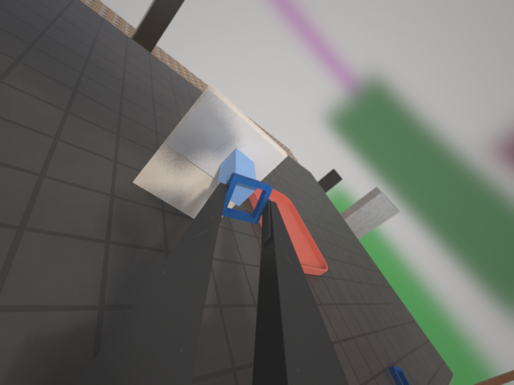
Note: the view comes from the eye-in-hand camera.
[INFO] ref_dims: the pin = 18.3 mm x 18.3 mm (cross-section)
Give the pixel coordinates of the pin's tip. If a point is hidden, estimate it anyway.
(237,190)

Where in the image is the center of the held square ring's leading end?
(244,197)

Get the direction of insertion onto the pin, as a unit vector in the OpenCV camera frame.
[-0.08, -0.53, 0.84]

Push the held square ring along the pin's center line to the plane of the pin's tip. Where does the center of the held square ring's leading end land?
(243,192)

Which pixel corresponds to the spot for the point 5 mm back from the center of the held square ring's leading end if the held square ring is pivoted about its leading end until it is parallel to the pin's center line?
(244,201)

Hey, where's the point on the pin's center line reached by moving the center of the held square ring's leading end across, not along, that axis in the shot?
(237,194)

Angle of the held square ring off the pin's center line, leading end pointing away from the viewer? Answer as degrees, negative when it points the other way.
12

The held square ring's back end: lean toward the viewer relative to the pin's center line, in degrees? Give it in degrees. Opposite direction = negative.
12

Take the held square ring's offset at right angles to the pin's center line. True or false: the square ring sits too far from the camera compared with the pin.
True

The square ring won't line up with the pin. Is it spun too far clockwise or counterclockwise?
It's spun 19° too far counterclockwise.

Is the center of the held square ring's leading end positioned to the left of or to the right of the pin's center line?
right

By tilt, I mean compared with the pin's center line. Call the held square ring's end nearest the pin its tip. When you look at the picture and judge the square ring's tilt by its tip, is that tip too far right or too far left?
The tip is too far left.
